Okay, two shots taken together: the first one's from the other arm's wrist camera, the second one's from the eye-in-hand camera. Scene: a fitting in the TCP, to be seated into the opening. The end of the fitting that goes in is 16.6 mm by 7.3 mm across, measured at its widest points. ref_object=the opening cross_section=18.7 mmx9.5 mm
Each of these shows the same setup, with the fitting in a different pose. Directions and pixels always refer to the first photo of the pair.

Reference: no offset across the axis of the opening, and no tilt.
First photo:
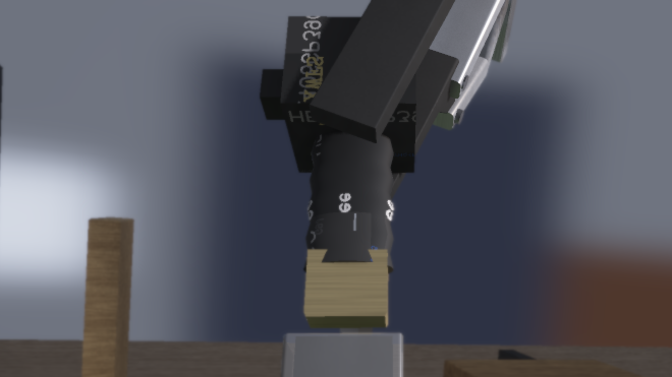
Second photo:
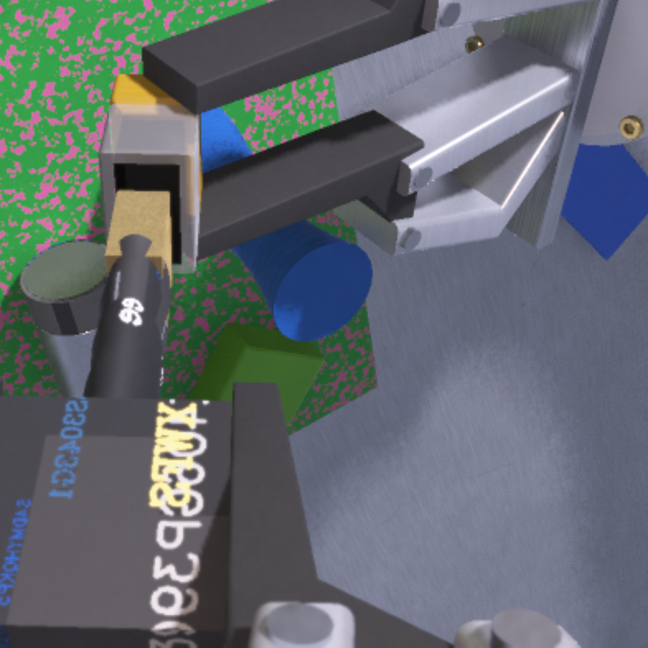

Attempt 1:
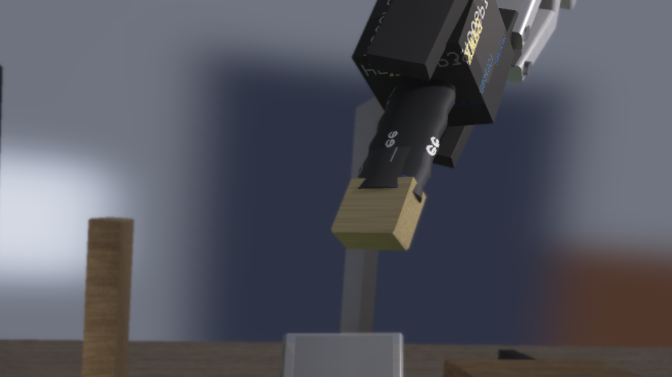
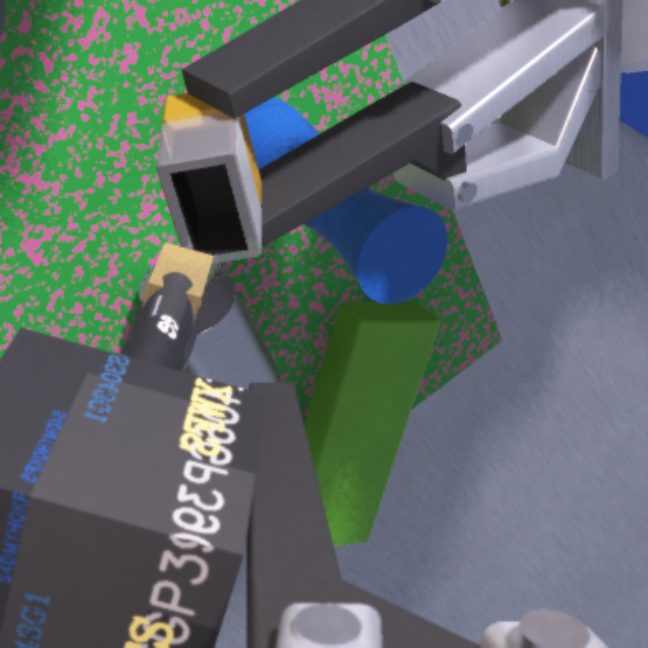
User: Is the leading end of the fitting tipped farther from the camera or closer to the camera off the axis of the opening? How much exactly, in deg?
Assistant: 0°
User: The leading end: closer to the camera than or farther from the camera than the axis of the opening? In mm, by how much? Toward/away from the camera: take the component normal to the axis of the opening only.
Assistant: farther, 3 mm
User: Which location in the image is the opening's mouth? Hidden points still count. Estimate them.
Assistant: (346, 343)
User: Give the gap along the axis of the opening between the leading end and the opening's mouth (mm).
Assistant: 25 mm

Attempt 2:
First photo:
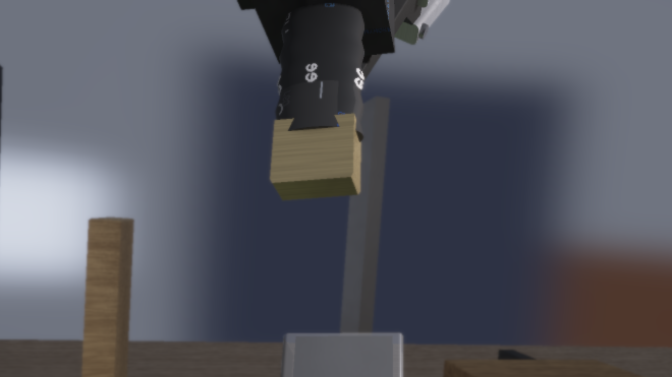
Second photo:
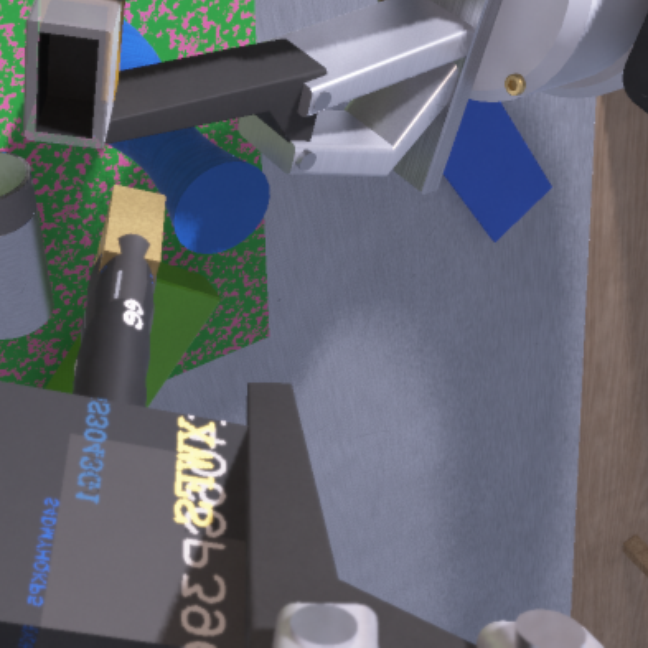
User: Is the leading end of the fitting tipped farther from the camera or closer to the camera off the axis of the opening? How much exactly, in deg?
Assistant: farther, 1°
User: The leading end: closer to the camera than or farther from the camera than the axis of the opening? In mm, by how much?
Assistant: closer, 13 mm
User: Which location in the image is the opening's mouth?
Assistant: (346, 343)
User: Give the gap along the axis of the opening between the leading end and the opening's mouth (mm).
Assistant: 28 mm

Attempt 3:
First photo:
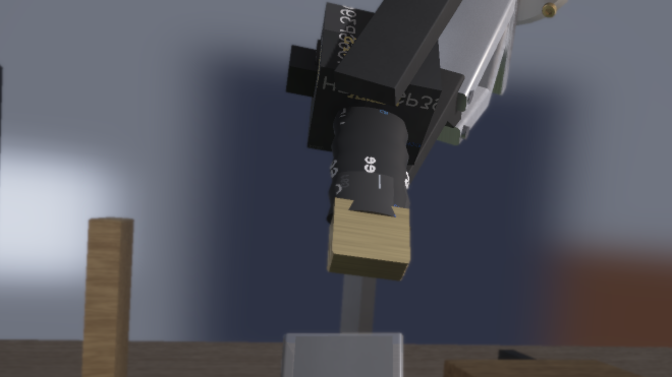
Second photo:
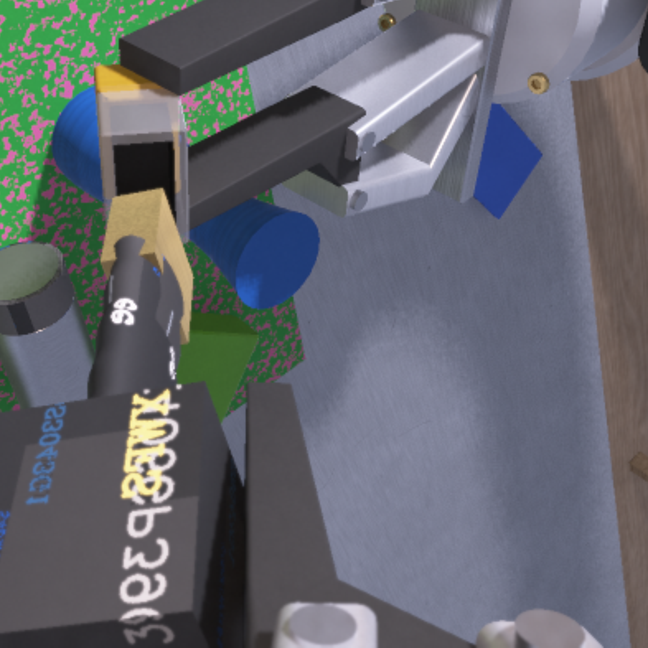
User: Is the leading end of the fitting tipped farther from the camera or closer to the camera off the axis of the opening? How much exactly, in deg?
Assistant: closer, 9°
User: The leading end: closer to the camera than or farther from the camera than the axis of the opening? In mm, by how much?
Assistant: 0 mm
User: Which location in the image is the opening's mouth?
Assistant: (346, 343)
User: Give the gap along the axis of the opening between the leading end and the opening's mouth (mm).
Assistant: 17 mm

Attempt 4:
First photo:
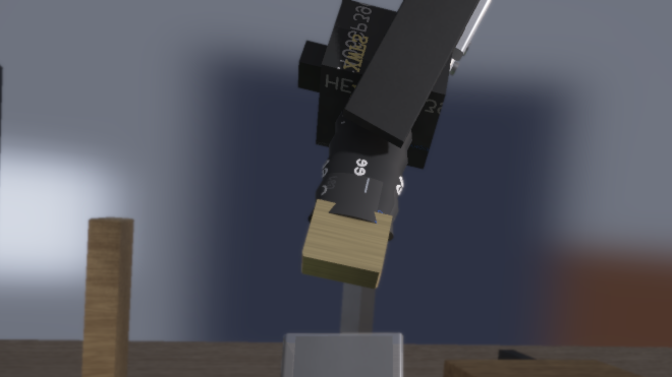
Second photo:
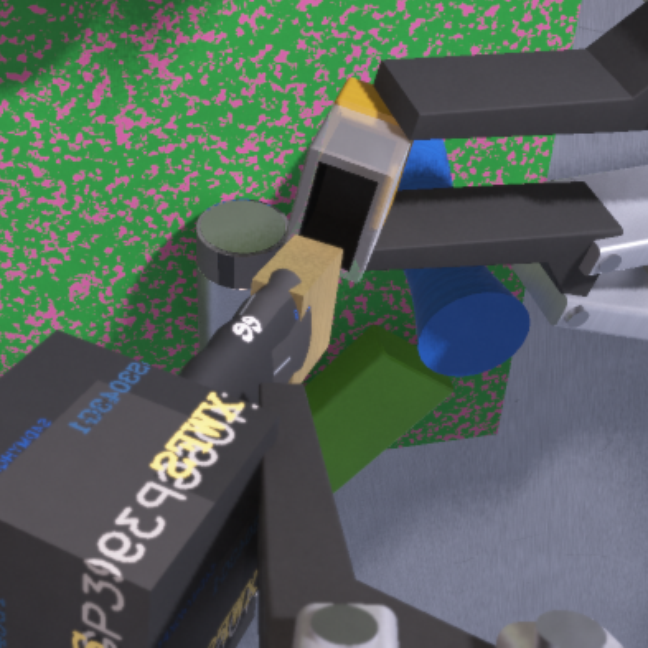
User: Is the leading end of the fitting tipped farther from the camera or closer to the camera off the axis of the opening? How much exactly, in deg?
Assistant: closer, 7°
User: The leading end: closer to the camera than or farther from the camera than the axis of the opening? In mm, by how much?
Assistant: closer, 1 mm
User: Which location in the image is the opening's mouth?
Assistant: (346, 343)
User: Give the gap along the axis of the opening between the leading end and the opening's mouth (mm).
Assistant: 15 mm
